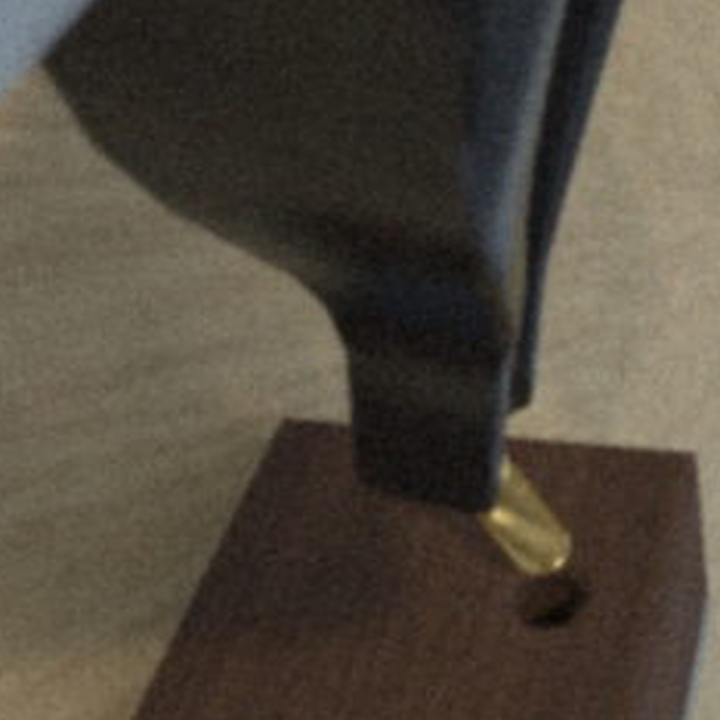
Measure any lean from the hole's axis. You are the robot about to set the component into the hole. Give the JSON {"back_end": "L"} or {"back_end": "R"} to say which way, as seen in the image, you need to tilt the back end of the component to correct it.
{"back_end": "R"}
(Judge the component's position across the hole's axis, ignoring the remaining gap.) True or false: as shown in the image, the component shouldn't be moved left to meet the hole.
False
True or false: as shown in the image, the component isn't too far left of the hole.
True
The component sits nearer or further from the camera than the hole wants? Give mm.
Nearer, 2.2 mm.
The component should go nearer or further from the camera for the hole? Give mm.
Further, 2.2 mm.
